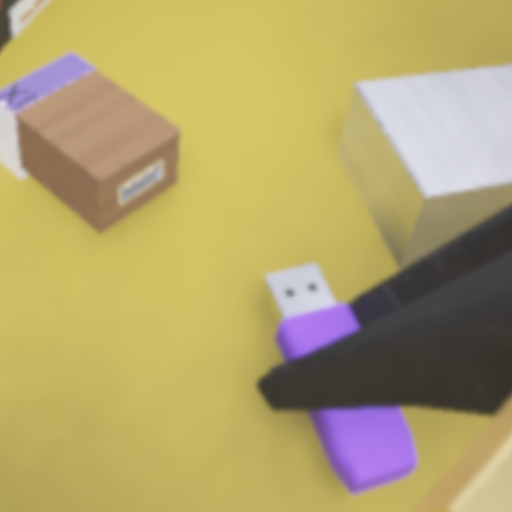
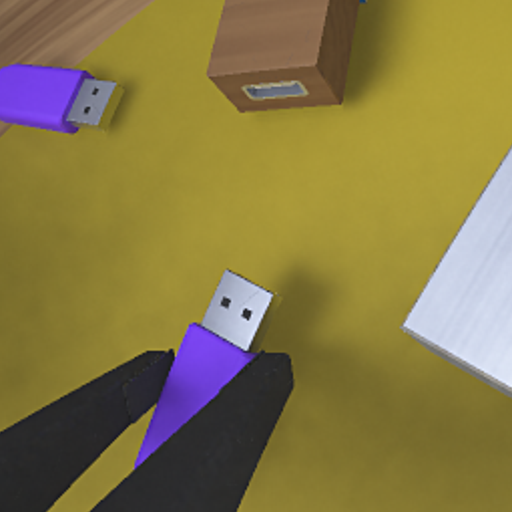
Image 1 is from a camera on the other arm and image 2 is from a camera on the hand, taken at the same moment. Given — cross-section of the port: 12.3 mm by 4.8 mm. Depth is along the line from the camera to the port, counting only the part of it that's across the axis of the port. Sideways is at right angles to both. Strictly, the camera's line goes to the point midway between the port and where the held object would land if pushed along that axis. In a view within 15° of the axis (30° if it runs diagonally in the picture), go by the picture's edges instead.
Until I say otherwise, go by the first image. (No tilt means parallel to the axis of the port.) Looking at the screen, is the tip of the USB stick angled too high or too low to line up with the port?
Too high
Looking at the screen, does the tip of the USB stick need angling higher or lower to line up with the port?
Lower
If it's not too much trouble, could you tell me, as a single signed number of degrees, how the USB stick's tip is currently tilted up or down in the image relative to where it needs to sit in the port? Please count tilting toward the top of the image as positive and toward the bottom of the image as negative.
+23°
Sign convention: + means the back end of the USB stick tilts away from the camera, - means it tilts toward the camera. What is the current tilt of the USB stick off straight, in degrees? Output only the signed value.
-11
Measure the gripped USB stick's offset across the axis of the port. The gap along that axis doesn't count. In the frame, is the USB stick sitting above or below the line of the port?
Above
